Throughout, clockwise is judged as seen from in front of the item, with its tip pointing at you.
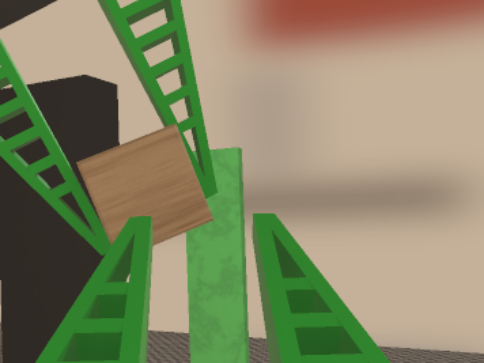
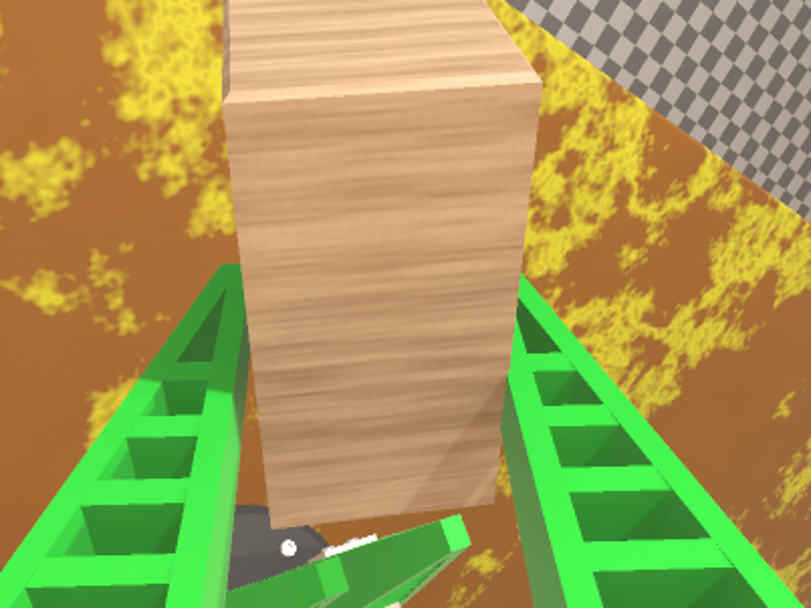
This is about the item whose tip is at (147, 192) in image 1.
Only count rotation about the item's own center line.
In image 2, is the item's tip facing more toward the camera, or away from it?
Away
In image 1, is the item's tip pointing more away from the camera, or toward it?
Toward
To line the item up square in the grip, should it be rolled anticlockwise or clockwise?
Anticlockwise
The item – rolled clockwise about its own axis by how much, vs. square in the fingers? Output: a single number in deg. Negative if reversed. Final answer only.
+6
